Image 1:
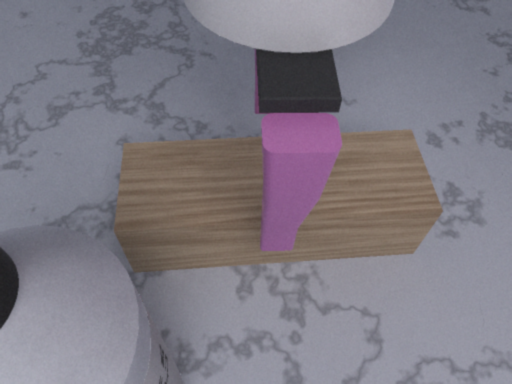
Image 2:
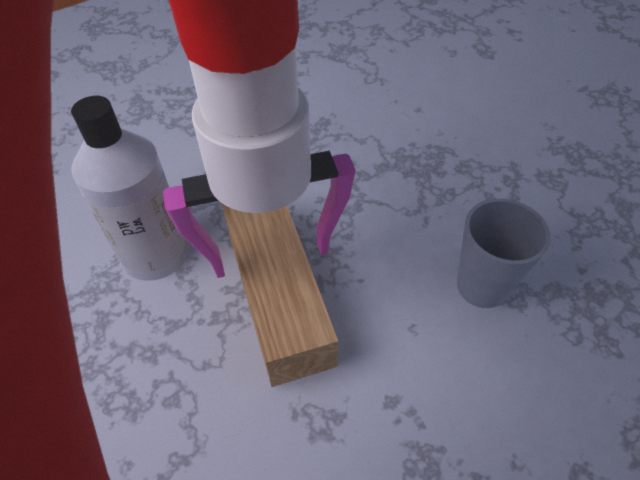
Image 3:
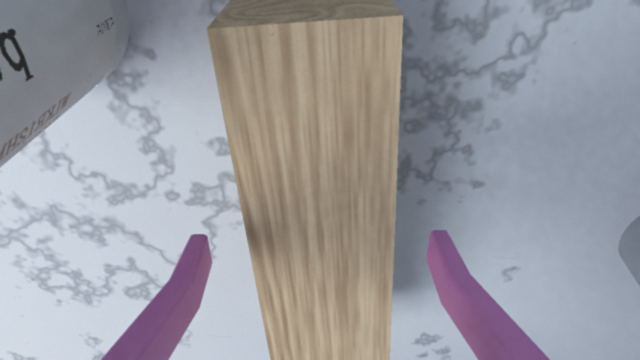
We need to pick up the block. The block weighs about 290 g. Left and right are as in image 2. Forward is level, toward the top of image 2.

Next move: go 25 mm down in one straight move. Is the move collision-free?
Yes.
